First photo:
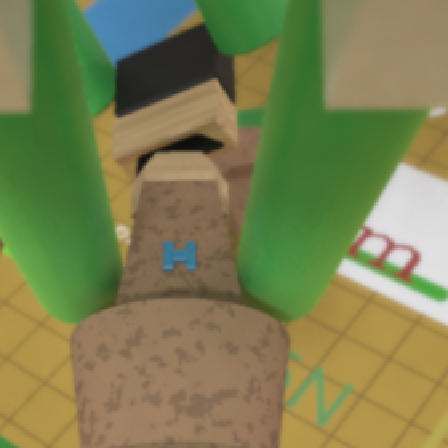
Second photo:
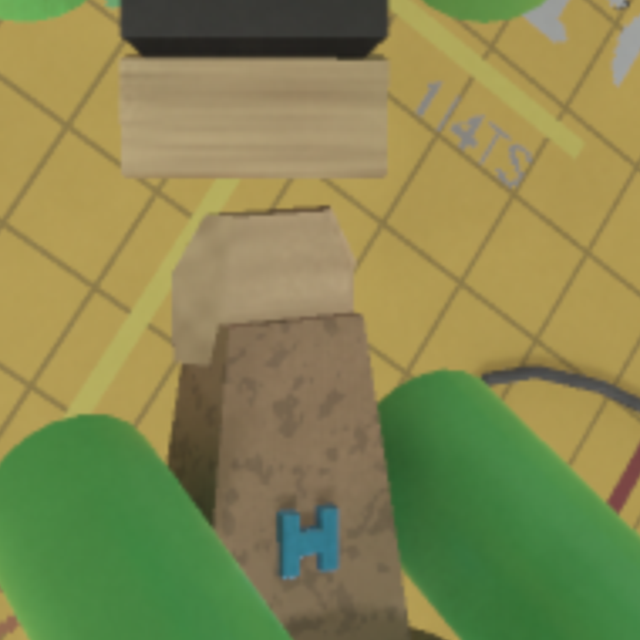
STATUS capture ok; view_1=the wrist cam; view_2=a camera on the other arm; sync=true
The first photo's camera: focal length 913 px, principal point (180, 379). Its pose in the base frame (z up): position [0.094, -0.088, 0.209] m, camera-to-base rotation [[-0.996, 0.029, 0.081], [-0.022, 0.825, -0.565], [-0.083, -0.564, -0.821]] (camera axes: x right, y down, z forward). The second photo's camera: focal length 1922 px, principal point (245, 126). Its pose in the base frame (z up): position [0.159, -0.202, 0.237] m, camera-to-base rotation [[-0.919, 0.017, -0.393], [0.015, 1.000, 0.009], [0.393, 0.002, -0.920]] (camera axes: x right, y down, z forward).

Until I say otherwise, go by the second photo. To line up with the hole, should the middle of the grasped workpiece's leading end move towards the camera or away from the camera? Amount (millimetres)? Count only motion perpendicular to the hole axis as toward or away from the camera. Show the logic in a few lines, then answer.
The second photo: tip at (276, 211), hole at (254, 173)
The first photo: tip at (179, 158), hole at (174, 154)
Let g be the gap along the axis, d the offset away from the second photo's camera, and s the offset to the right in the second photo
s ≈ 1.6 mm
In the second photo it looks 2.7 mm out along the axis: 0.99 g - 0.11 d = 2.7
In the first photo it looks 0.6 mm out along the axis: 0.72 g + 0.61 d - 0.34 s = 0.6
Solving: g = 2.6 mm, d = -1.2 mm
So: 1.2 mm away

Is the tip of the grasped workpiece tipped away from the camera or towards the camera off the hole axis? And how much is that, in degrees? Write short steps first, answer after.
Tip at (276, 211)
20 mm back along its center line: (275, 490)
If it were straight, that would be at (275, 490)
The difference has a component of 0.0 px towards the camera
At about 3.85 px/mm, that's 0.0 / 3.85 = 0.0 mm
Its back end leans asin(0.0 / 20) = 0° that way
So: 0°

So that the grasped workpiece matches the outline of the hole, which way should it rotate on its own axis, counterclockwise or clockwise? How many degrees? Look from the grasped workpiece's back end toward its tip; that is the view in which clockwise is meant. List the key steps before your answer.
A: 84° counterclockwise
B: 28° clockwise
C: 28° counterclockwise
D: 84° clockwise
Across its tip, its midline runs from (214, 216) to (336, 207)
Matched to the hole, that would run from (207, 211) to (345, 211)
So it's rolled about 28° clockwise
So: C
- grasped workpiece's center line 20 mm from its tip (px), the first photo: (179, 263)
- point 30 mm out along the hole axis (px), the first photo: (173, 313)
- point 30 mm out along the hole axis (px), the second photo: (253, 586)
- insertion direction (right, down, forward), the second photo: [0.00, -1.00, -0.09]
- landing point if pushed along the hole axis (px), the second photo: (276, 175)
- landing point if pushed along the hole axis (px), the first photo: (179, 146)
